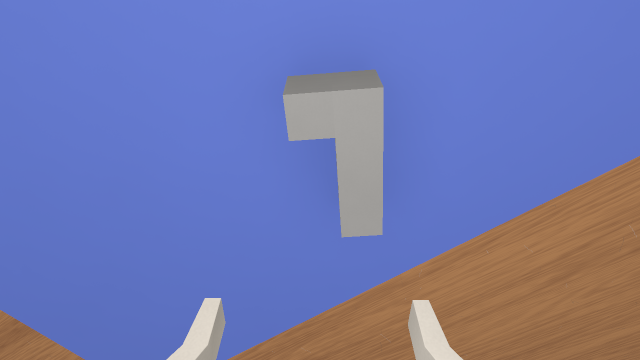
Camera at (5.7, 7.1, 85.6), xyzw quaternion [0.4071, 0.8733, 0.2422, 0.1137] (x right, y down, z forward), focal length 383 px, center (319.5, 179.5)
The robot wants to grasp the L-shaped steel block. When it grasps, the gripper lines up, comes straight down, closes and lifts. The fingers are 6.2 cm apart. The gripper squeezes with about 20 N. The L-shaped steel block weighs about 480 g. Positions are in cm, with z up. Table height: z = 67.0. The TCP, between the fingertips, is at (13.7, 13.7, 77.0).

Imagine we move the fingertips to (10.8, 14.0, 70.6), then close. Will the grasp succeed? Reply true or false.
false

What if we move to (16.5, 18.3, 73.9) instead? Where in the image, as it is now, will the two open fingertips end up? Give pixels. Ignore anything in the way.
(287, 333) and (420, 334)

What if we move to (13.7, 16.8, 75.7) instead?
(298, 319) and (458, 321)
